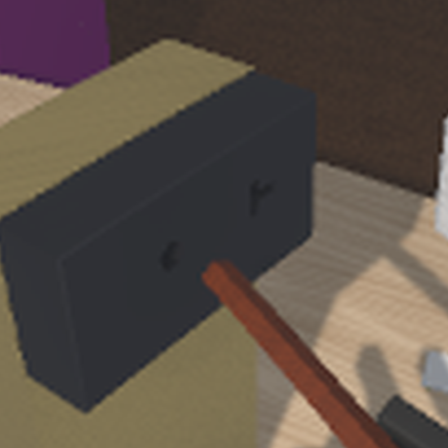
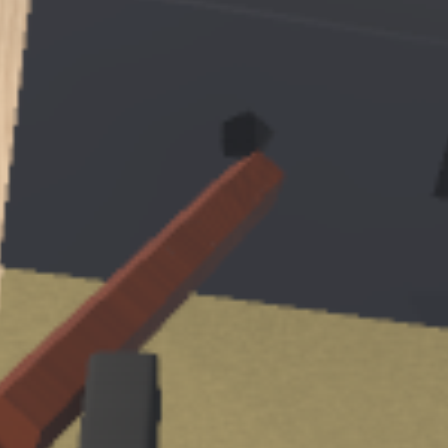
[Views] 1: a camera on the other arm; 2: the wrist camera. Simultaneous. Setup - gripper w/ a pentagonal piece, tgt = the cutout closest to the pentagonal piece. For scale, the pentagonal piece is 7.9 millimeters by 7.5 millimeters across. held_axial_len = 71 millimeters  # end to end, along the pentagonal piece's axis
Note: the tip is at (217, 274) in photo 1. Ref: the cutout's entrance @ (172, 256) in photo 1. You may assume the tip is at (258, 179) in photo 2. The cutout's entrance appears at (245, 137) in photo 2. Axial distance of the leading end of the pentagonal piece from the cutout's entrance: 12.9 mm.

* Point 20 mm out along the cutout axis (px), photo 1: (237, 289)
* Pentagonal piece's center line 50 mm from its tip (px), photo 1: (332, 405)
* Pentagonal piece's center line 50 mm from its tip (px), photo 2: (101, 335)
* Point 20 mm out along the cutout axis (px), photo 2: (249, 201)
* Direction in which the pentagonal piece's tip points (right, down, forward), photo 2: [0.35, -0.33, 0.88]
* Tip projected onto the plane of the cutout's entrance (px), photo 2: (254, 138)
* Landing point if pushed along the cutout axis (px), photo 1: (176, 253)

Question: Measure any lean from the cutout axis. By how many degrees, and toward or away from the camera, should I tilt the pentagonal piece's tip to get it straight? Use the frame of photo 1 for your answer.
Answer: 17 degrees, toward the camera.

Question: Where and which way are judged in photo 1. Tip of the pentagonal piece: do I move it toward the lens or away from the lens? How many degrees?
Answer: Toward the lens, 17°

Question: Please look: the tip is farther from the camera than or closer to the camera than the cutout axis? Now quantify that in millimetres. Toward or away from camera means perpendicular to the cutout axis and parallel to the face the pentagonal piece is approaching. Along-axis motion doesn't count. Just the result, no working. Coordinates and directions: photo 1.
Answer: Farther, 1.0 mm

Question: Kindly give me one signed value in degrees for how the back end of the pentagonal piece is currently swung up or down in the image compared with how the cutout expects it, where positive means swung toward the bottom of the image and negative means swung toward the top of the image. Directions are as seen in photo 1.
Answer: +15°

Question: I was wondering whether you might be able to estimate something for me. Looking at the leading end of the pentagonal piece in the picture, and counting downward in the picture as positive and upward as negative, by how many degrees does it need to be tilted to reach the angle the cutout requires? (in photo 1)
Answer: +15°

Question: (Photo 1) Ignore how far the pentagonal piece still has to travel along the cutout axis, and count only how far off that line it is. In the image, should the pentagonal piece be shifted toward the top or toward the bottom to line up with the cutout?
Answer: Toward the bottom

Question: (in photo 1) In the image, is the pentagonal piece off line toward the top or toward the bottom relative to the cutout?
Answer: Toward the top

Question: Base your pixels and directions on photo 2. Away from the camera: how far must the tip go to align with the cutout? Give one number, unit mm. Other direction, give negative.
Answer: -0.4
